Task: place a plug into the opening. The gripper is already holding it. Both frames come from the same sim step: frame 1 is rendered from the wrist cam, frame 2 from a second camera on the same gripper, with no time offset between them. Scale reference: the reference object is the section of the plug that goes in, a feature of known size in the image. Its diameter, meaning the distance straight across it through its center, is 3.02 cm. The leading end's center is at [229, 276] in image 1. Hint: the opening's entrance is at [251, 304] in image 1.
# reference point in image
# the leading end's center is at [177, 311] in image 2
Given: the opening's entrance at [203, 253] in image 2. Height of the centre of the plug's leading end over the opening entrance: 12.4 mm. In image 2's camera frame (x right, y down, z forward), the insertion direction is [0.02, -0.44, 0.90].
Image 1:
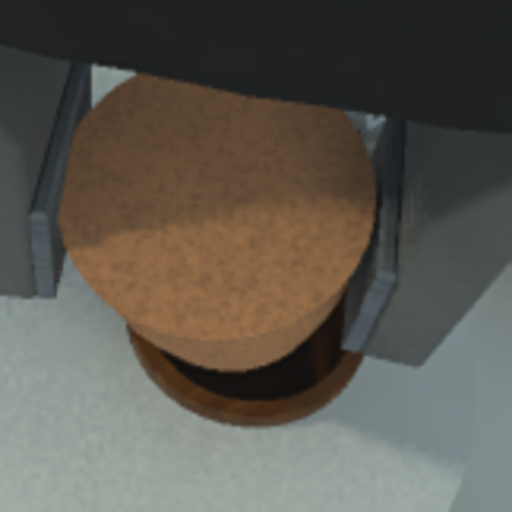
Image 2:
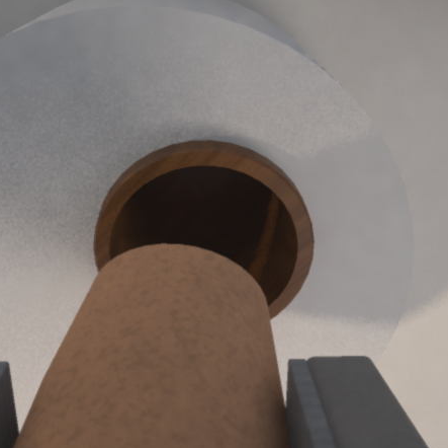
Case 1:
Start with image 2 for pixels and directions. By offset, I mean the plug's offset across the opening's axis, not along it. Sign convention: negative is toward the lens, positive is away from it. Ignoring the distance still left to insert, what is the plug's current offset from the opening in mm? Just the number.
2.5

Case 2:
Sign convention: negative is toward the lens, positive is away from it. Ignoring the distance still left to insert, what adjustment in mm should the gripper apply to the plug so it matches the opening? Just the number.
-2.5

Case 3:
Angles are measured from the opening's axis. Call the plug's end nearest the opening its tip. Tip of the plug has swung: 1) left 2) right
2

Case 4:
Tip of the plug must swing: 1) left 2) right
1

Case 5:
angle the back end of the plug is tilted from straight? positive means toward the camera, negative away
-12.2°

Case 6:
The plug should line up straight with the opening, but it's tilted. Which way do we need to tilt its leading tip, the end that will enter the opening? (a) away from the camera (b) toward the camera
a

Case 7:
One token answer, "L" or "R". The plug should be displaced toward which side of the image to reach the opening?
R

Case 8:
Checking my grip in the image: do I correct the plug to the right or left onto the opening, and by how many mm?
Right, 4.0 mm
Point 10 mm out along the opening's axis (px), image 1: [259, 274]
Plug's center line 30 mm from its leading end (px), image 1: [217, 202]
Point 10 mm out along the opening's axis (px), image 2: [205, 287]
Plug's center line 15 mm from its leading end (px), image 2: [163, 401]
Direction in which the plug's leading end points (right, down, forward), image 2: [0.12, -0.62, 0.78]
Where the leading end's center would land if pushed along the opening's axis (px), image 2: [178, 266]
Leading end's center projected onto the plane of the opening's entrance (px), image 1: [221, 314]
